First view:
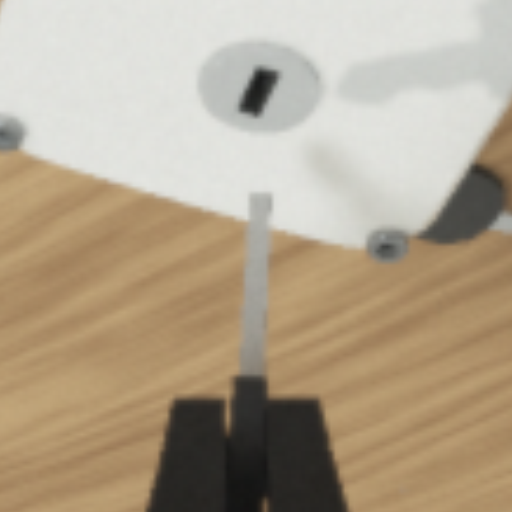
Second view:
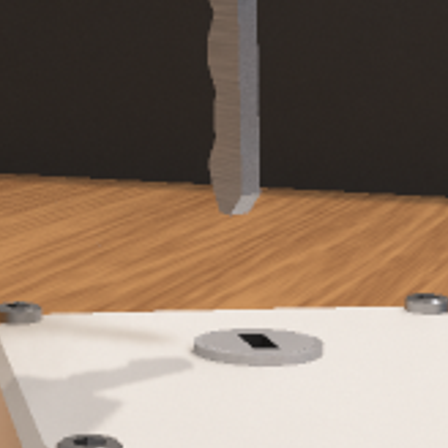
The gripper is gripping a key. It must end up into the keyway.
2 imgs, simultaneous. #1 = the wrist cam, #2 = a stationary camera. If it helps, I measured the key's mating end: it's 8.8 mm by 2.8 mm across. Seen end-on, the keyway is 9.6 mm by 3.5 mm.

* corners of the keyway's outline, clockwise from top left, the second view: x=237, y=334, x=262, y=333, x=280, y=349, x=253, y=349
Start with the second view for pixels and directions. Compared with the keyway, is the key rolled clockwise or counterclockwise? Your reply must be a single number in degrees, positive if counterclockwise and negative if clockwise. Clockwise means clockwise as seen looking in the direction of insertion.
18
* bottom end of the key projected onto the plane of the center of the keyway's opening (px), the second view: x=231, y=337
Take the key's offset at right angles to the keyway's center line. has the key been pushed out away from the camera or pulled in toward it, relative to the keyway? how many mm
pushed out away from the camera, 2 mm
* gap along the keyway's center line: 17 mm
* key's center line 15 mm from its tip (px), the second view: x=231, y=100
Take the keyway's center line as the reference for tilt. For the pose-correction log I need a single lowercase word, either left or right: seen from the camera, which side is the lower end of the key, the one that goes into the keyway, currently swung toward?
right
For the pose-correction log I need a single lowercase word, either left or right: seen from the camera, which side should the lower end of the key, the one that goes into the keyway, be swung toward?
left
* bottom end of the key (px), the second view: x=234, y=212
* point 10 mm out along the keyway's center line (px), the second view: x=259, y=266
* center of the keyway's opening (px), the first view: x=258, y=91
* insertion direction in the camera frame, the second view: [-0.01, 1.00, 0.09]
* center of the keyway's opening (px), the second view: x=258, y=341
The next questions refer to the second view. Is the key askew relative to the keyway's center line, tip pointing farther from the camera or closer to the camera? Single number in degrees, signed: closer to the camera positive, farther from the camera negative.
-2
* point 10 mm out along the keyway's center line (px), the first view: x=251, y=142
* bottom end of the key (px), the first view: x=261, y=198
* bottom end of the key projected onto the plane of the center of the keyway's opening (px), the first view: x=271, y=110
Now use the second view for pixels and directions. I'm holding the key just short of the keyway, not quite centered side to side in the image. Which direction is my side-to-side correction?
Rightward.
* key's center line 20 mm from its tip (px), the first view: x=255, y=316
